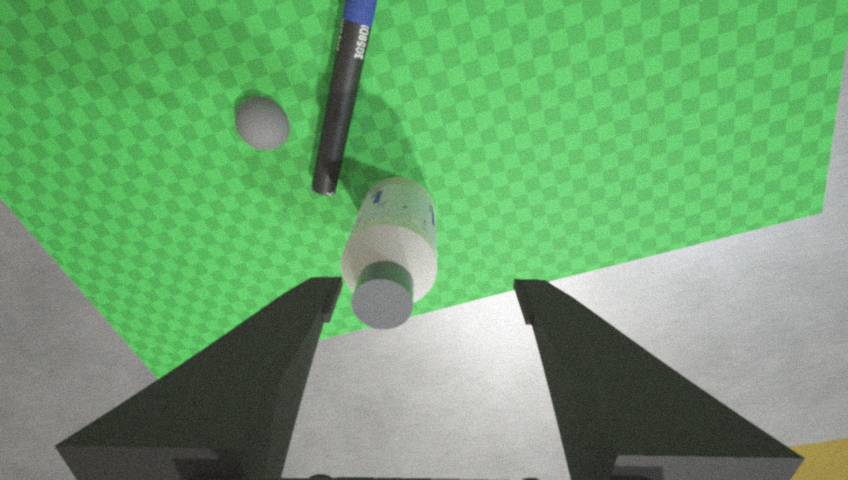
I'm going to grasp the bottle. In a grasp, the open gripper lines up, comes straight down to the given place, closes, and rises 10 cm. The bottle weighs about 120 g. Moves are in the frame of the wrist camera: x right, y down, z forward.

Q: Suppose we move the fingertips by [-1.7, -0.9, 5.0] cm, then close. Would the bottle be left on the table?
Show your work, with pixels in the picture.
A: Open fingertips: [329, 251] and [454, 253]
Their height above the table: 8.4 cm
Way in: clear.
The fingers overlap it by 2.3 cm from their tips.
They meet a corner or a slope.
That's too steep for friction to hold.
Answer: Yes.
